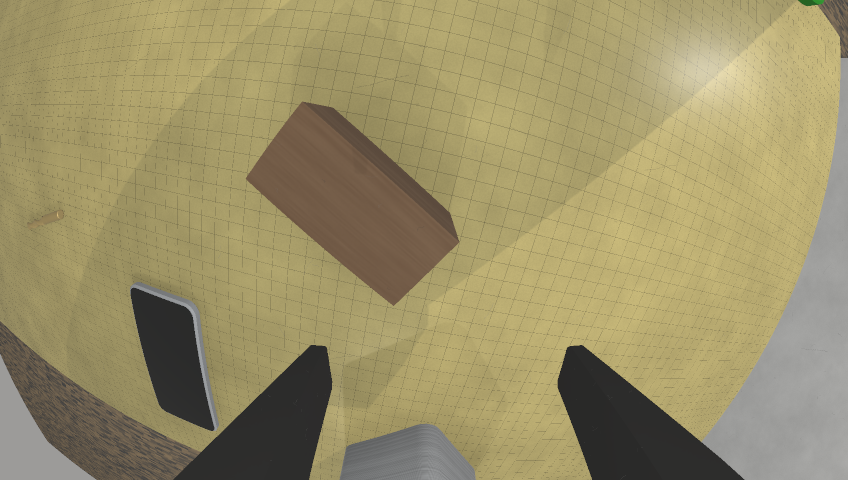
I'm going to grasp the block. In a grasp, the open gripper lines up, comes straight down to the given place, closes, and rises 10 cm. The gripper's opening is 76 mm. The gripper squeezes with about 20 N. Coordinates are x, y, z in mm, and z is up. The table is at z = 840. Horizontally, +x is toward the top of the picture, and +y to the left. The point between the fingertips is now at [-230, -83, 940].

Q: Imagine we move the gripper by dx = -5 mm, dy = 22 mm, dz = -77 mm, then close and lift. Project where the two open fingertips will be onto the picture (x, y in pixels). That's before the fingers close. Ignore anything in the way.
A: [324, 279] and [469, 282]

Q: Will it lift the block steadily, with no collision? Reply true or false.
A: false

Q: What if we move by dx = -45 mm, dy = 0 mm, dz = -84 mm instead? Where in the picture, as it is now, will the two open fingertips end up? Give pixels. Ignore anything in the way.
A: [372, 334] and [500, 335]

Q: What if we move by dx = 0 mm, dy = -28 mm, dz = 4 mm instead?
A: [418, 377] and [636, 362]

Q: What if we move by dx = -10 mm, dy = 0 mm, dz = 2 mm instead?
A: [332, 391] and [558, 389]

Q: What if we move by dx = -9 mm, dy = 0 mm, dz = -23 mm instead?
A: [346, 346] and [538, 346]

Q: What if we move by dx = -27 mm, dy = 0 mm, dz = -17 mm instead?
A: [348, 389] and [534, 389]

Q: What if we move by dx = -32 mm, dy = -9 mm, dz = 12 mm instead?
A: [362, 454] and [573, 445]

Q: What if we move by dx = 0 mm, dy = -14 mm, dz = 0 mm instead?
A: [371, 366] and [597, 360]
